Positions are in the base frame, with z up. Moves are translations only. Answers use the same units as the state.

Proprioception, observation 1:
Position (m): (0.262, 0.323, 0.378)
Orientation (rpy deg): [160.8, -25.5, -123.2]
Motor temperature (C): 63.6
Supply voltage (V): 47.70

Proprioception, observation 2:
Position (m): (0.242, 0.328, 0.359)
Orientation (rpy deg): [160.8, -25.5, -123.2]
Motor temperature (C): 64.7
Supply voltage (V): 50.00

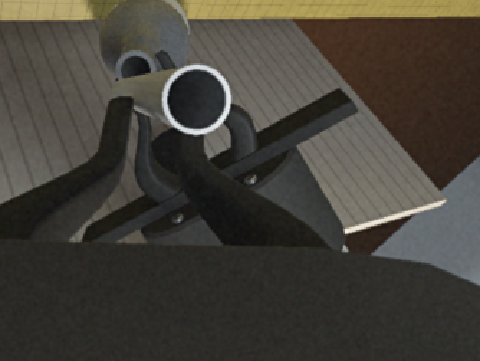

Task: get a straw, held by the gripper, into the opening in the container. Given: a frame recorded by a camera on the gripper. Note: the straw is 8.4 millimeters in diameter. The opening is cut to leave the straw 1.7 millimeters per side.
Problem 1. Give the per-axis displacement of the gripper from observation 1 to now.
(-0.020, 0.005, -0.019)
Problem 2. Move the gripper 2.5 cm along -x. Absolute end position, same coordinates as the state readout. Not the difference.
(0.217, 0.328, 0.359)
